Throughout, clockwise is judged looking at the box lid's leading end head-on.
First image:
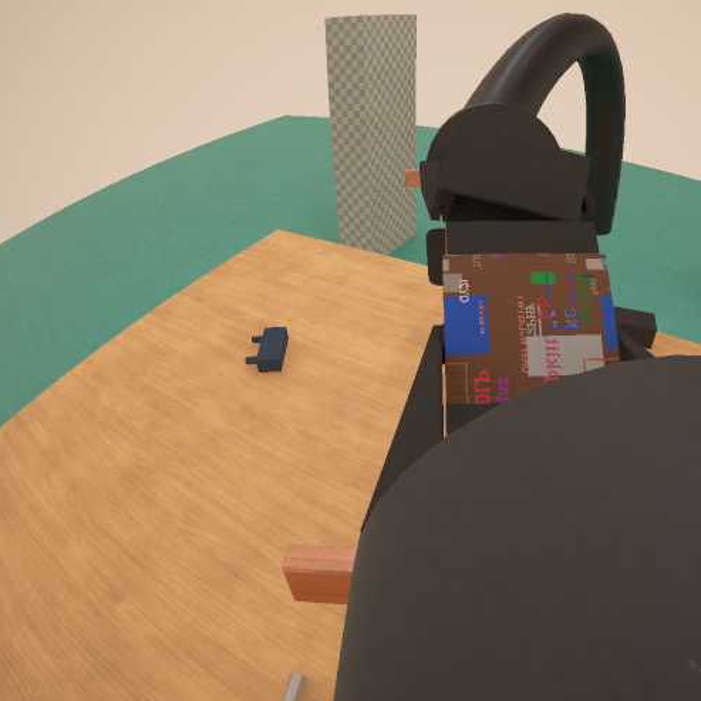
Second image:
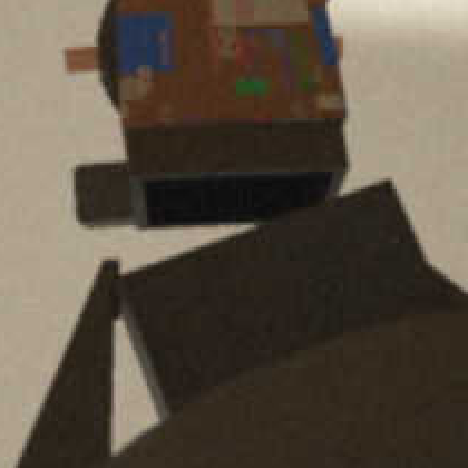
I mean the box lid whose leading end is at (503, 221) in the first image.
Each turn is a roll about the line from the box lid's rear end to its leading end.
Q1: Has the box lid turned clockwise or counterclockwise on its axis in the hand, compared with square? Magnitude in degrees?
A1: counterclockwise, 1.4°
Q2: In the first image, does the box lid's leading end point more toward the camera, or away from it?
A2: toward
